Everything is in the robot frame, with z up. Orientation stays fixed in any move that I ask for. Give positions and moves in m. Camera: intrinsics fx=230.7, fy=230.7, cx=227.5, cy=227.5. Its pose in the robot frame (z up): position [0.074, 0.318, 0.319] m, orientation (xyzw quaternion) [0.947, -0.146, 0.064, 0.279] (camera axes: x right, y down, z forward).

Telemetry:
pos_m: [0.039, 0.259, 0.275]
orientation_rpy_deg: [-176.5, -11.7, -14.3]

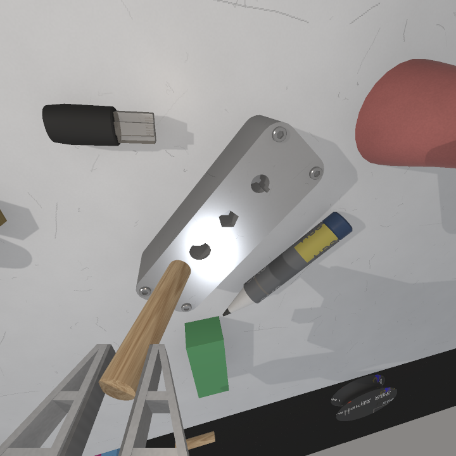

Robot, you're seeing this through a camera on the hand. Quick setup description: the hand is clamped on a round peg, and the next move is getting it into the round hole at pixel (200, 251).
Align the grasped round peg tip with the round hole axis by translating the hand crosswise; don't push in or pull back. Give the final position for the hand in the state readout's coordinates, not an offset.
[0.049, 0.257, 0.275]
